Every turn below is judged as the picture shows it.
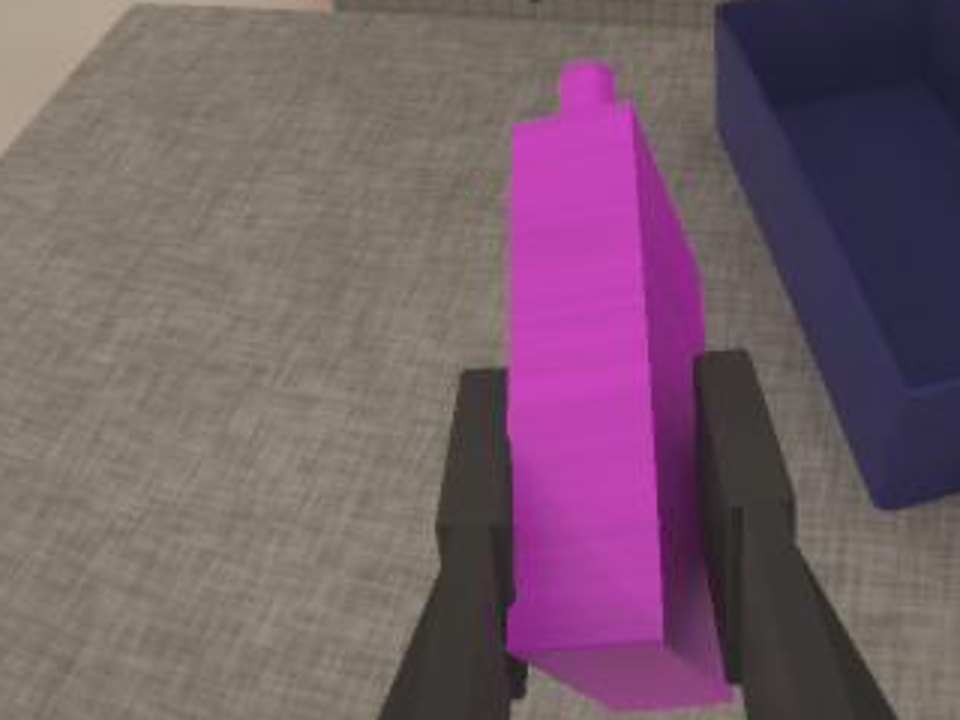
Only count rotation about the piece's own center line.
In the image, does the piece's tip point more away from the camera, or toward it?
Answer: away

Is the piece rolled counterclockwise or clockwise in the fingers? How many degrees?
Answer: counterclockwise, 13°

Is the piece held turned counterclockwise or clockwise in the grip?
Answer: counterclockwise
